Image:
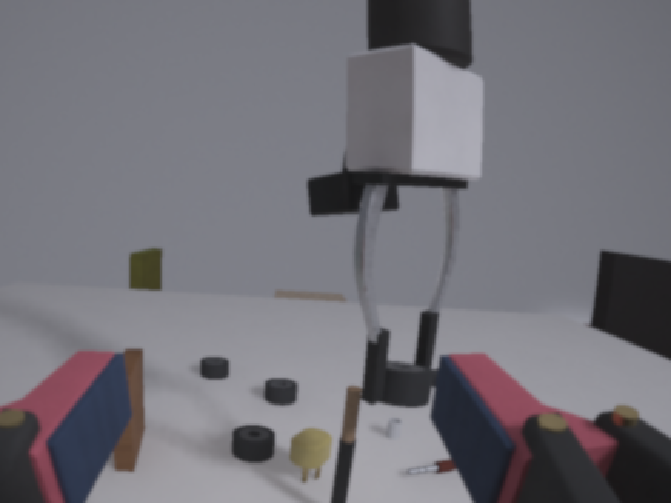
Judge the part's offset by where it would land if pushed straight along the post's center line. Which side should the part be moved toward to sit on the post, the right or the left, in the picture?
left
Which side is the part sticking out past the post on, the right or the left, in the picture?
right
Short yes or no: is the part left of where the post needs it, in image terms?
No
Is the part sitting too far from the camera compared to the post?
No
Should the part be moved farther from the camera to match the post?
Yes
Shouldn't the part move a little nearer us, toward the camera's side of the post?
No
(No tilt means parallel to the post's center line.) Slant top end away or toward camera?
toward
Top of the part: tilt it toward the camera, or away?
Toward
